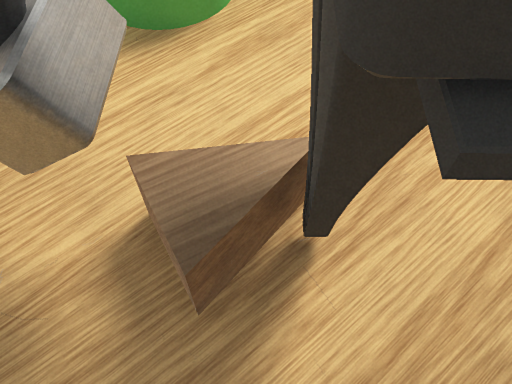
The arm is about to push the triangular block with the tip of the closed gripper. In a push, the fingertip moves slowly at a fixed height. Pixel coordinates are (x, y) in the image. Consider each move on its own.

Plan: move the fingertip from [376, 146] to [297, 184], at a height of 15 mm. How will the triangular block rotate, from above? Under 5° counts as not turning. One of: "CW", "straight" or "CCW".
straight

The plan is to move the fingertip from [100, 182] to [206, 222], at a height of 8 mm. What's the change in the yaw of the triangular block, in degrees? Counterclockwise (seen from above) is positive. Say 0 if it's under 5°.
0

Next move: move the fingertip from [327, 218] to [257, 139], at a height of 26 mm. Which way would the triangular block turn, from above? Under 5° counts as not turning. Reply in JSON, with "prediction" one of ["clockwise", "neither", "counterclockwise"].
{"prediction": "counterclockwise"}
